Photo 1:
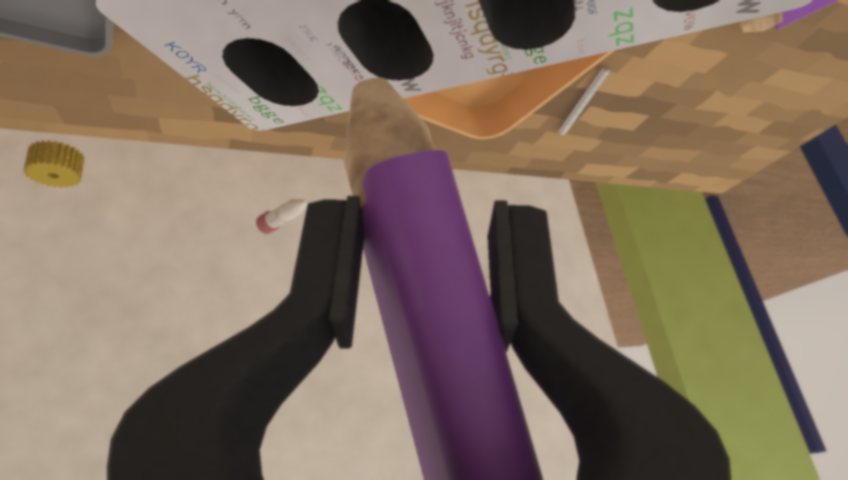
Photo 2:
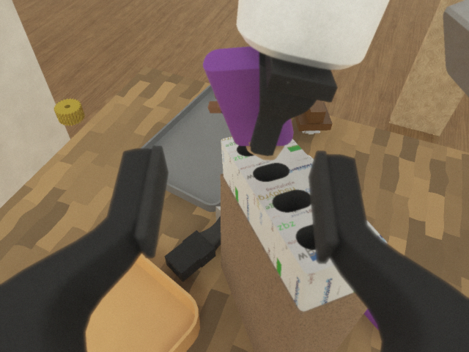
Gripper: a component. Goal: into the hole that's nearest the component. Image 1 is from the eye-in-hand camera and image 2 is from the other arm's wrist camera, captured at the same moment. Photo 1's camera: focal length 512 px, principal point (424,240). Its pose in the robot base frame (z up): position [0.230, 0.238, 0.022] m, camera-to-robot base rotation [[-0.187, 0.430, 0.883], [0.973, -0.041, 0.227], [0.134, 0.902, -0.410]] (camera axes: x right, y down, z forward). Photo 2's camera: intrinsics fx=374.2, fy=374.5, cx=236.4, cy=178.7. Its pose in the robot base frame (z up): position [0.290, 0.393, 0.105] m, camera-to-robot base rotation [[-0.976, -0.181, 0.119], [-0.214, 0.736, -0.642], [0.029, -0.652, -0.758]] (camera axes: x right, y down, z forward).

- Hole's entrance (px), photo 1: (387,43)
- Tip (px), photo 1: (369,91)
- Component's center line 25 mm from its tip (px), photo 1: (407,228)
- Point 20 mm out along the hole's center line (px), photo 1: (380,141)
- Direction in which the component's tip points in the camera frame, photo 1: [-0.27, -0.95, 0.14]
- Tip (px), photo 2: (269,155)
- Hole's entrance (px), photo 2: (271,172)
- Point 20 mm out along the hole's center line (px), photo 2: (272,141)
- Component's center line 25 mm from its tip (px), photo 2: (260,125)
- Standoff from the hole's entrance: 9.3 mm
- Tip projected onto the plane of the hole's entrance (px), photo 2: (268,169)
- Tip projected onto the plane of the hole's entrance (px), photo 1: (372,48)
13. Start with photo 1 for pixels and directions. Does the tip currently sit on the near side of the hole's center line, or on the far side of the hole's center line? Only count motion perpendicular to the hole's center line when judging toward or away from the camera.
Far side
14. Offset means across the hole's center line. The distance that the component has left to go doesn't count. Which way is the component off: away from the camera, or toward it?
away
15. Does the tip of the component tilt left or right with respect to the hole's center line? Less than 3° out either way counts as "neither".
Left
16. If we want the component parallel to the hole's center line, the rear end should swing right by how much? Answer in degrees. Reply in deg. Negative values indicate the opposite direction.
-19
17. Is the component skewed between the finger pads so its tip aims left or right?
Left
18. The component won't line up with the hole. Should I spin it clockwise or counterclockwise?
Spin it 34° counterclockwise.
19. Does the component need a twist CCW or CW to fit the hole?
It needs a 34° twist CCW.
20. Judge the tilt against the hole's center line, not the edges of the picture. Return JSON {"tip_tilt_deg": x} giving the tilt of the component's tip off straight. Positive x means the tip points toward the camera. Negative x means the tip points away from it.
{"tip_tilt_deg": 10}
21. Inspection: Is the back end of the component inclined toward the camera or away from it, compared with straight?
The back end is inclined 10° away from the camera.
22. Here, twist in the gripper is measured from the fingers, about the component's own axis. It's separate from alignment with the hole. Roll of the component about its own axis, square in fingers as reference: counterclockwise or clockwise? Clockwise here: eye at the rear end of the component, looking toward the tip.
Clockwise
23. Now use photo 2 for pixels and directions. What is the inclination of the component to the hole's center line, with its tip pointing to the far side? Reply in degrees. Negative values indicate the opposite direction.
18
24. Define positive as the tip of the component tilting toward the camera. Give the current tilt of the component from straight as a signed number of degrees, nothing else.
-18
